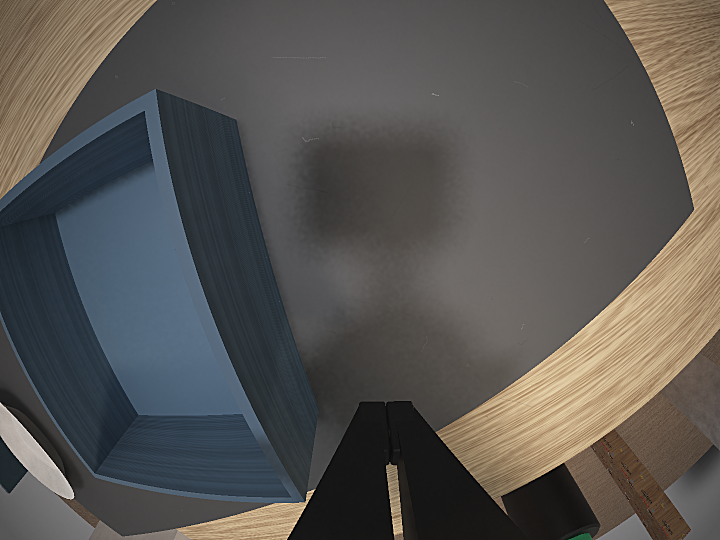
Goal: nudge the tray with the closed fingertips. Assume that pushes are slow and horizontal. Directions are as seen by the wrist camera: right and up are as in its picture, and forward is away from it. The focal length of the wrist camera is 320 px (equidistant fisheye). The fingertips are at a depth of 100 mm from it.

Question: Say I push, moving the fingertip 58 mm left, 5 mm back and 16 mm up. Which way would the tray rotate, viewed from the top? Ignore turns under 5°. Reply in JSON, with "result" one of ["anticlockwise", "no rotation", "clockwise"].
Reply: {"result": "no rotation"}
